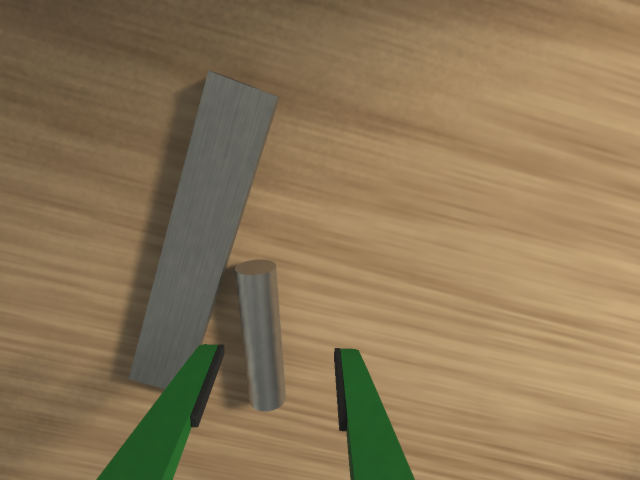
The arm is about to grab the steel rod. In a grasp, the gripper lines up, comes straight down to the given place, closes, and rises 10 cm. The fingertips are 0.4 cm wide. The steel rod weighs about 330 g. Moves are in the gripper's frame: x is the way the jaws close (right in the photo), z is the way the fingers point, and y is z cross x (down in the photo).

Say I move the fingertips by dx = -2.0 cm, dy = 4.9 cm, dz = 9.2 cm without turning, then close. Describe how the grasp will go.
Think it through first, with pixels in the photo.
Open fingertips: (225, 332) and (291, 334)
Their height above the table: 1.2 cm
Way in: clear.
The fingers overlap it by 1.2 cm from their tips.
Width at the pads: 2.3 cm
Once gripped, the pads press on it about 5° from head-on.
Weight: about 330 g
Center of mass: (262, 336), 0.3 cm horizontally from the middle of where it's gripped
The pads can hold that.
Answer: It's held firmly, and lifts cleanly.

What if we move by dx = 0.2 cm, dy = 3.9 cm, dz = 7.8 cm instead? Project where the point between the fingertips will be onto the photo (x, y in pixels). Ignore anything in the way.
(292, 330)

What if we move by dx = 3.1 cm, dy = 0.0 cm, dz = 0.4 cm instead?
(360, 347)

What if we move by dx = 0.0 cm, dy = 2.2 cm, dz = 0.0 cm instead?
(278, 398)

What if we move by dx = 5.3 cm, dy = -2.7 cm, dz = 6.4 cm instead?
(396, 234)
